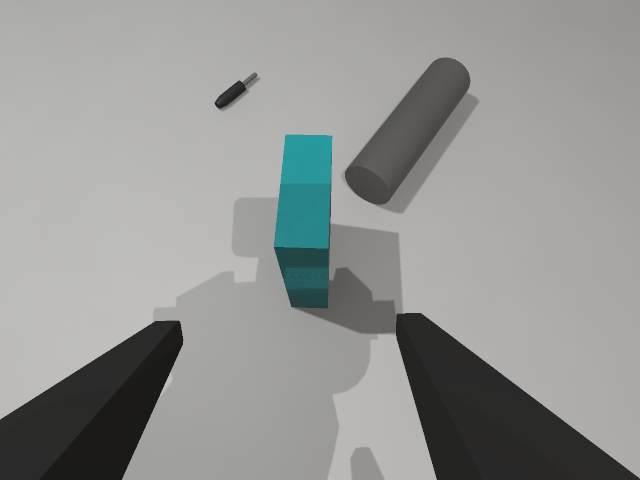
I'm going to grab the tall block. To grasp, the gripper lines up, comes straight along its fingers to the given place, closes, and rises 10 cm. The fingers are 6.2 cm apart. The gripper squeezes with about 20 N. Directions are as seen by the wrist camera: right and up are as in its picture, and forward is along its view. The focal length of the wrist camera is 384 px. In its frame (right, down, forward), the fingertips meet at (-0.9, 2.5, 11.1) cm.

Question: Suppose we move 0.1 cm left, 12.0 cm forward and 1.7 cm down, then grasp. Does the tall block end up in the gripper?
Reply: No

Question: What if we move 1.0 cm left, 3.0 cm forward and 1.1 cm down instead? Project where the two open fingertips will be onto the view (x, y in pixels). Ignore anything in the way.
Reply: (183, 340) and (351, 335)

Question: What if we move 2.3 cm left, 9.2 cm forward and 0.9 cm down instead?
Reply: (200, 305) and (317, 302)

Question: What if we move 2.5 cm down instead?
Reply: (181, 417) and (396, 410)
